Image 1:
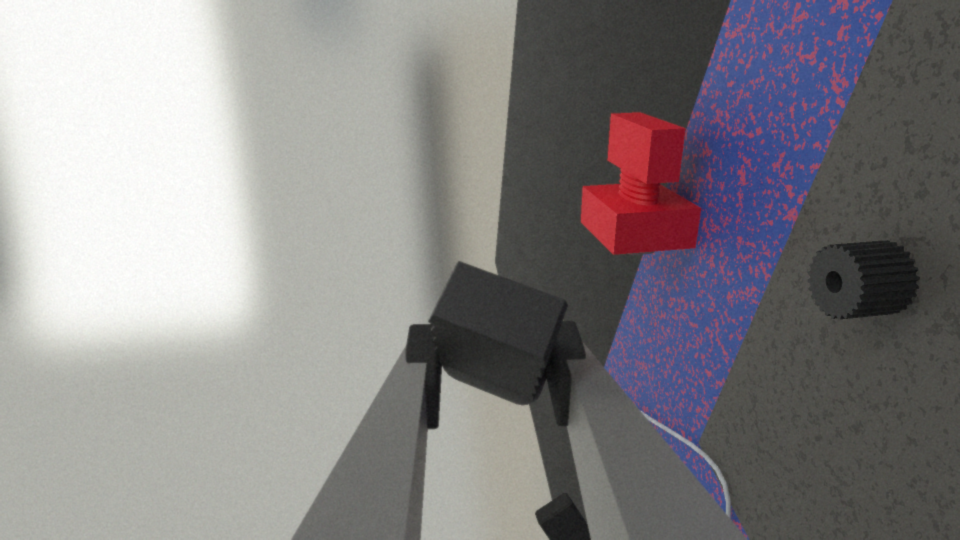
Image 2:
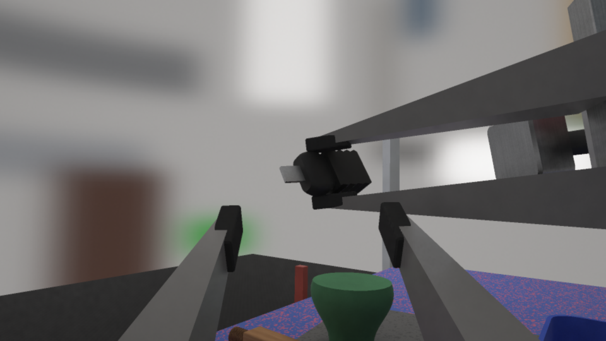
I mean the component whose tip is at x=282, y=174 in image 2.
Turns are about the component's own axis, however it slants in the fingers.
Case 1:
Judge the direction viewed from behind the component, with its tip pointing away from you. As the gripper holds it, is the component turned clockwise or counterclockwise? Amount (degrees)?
clockwise, 24°
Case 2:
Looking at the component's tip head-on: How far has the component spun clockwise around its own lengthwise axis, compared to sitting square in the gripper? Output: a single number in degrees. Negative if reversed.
-24
